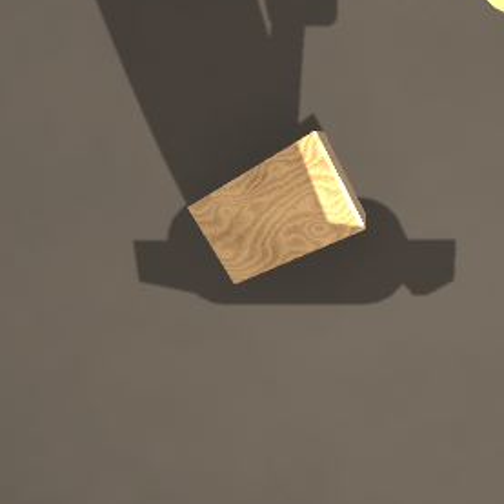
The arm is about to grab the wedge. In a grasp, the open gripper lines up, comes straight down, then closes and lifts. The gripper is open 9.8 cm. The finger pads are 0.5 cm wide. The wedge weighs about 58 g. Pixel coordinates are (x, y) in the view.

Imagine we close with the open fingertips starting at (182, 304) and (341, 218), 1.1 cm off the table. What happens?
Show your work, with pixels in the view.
Way in: a finger hits the wedge at (351, 226).
Answer: A finger hits the wedge on the way in.
